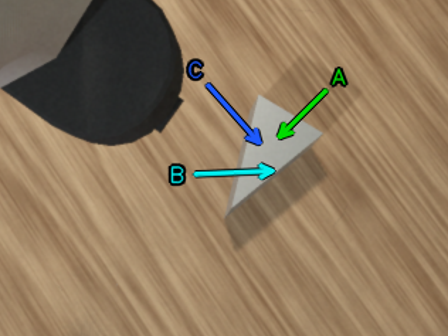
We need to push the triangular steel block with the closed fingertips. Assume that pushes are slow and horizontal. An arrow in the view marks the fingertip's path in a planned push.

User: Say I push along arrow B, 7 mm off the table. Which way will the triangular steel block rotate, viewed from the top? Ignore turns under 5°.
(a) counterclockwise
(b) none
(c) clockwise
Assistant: a
